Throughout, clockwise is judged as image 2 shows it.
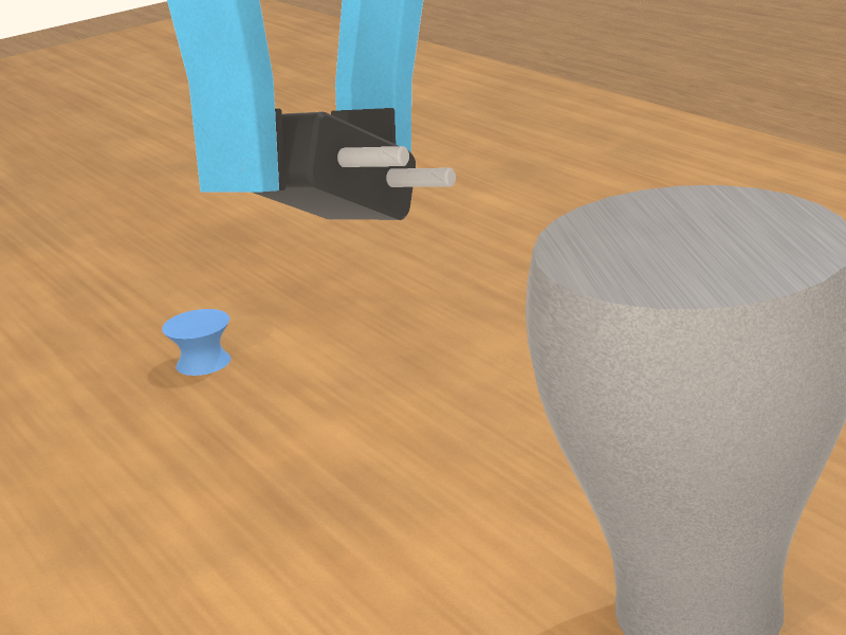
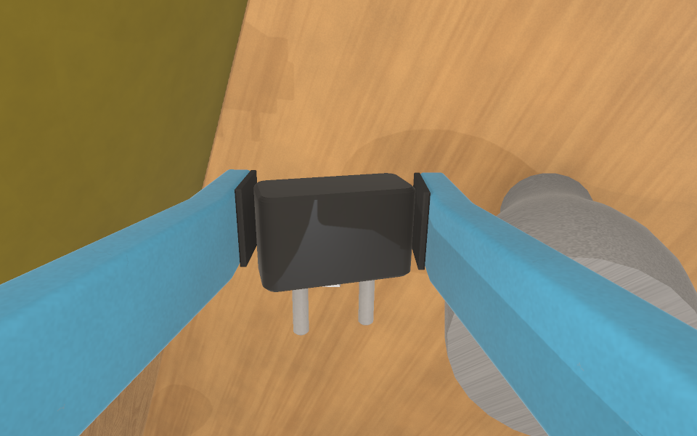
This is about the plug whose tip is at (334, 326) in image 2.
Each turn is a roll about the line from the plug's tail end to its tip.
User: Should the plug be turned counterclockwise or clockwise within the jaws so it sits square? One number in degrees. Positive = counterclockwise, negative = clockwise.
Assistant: -16.6
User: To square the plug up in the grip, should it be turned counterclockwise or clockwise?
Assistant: Clockwise
